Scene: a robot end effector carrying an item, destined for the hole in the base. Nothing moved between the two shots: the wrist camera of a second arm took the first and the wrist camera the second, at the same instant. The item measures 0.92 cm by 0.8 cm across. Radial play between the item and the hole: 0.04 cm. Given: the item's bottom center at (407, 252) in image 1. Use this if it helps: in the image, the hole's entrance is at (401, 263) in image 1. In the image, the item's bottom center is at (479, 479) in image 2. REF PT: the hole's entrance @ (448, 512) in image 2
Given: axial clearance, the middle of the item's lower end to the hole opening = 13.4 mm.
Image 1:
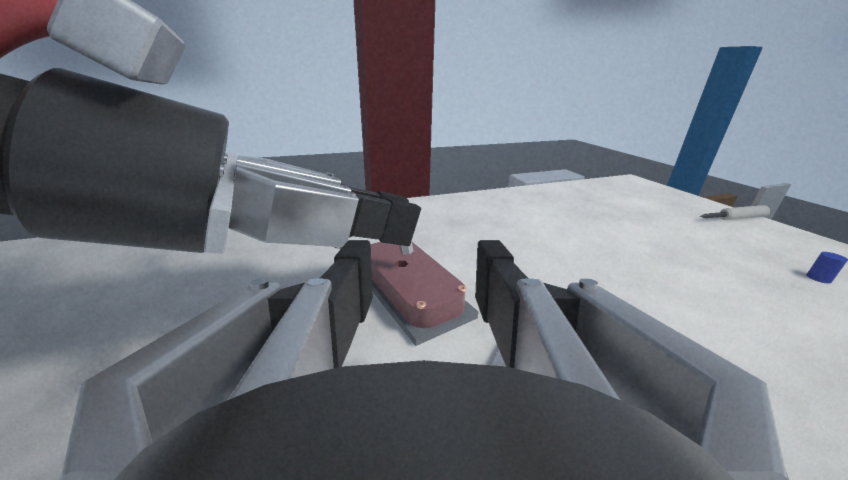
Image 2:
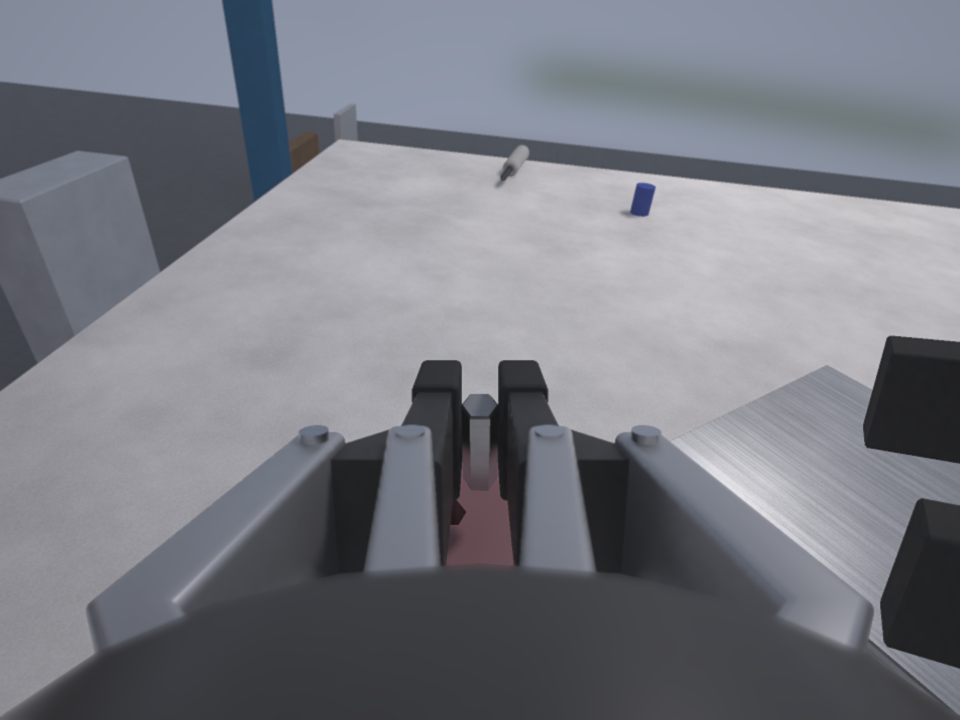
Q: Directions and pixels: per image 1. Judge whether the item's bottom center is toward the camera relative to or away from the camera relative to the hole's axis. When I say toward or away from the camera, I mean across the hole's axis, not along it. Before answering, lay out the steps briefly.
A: Image 1: bottom at (407, 252), hole at (401, 263)
Image 2: bottom at (479, 479), hole at (448, 512)
Let g be the gap along the axis, d the offset away from image 1's camera, and s the offset to the right in image 1
s ≈ 3.9 mm
In image 1 it looks 7.7 mm out along the axis: 0.85 g + 0.53 d = 7.7
In image 2 it looks 7.8 mm across the axis (right is positive): -0.92 d + 0.39 s = 7.8
Solving: g = 13.3 mm, d = -6.8 mm
So: toward
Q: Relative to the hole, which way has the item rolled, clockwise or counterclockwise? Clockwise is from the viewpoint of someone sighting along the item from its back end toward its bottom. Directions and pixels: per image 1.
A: clockwise
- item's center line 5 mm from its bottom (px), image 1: (405, 246)
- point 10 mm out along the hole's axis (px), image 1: (401, 251)
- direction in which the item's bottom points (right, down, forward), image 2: [0.00, 0.72, 0.70]
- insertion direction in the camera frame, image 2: [-0.08, 0.81, 0.58]
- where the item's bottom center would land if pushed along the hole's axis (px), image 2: (476, 511)
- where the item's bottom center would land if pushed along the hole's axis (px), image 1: (407, 268)
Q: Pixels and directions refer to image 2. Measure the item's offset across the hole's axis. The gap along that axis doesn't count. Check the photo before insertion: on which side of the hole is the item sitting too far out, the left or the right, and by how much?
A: The right, 7.8 mm
